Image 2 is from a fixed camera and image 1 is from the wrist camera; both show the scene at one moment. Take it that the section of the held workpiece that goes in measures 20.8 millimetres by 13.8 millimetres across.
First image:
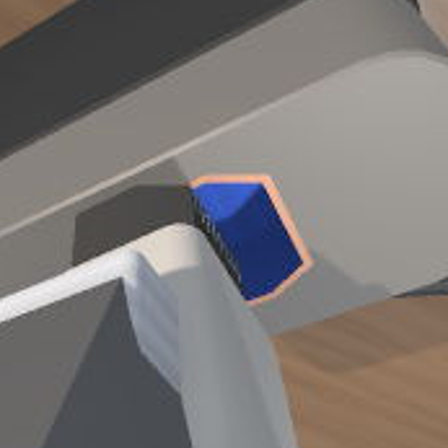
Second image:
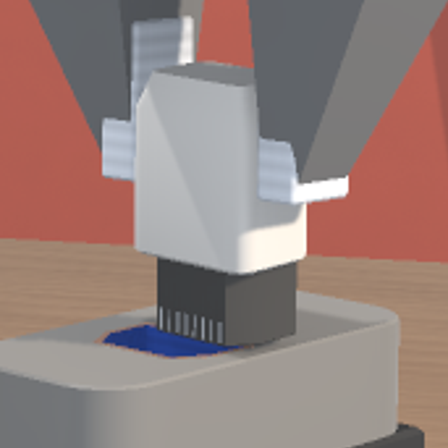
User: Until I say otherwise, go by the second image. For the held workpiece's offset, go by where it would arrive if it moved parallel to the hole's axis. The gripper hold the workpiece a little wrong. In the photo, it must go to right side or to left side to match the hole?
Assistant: Left side
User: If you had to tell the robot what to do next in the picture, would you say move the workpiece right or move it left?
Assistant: I'd say move it left.
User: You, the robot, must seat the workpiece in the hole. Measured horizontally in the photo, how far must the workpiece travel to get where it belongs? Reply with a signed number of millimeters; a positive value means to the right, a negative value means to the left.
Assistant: -8 mm
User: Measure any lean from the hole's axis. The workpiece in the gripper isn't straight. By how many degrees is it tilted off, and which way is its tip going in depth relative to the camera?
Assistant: 2°, tip away from the camera
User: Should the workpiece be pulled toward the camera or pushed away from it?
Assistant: pulled
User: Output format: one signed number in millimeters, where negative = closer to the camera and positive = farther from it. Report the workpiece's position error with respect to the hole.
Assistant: 2
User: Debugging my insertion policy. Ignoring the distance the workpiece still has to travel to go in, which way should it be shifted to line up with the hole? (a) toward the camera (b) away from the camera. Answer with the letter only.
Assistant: a
